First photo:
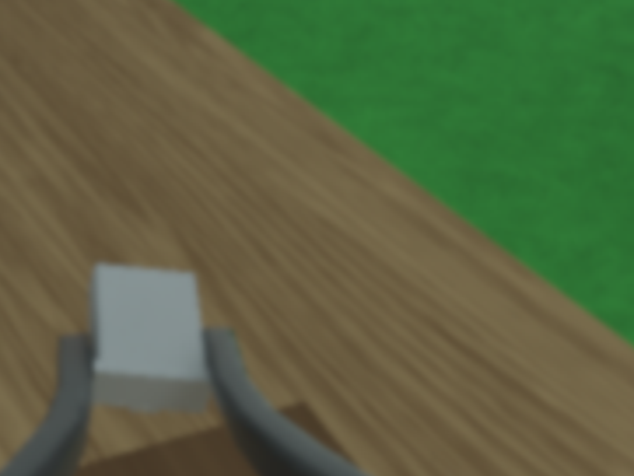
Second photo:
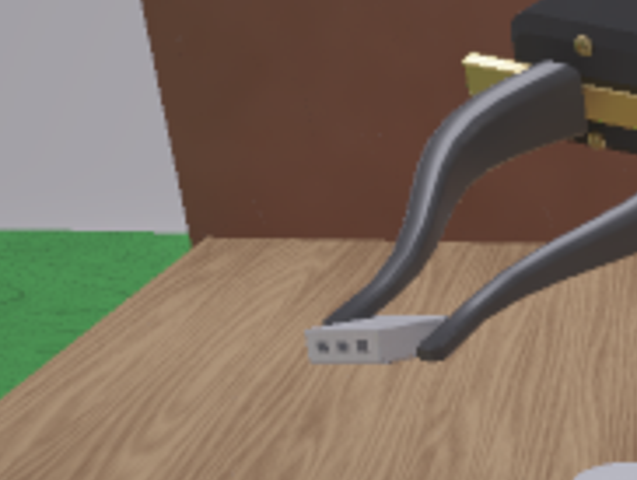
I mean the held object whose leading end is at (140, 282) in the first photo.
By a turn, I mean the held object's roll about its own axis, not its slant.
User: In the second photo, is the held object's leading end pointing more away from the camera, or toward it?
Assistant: Toward

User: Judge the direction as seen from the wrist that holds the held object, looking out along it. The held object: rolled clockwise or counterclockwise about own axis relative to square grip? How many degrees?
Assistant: Clockwise, 11.6°
